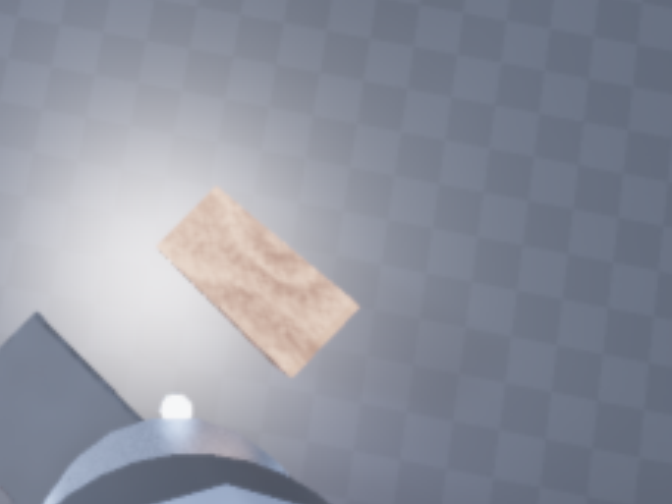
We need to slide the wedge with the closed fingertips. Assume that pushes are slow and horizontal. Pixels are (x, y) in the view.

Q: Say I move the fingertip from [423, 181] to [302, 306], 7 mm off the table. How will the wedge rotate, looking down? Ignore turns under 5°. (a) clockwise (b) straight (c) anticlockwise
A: a
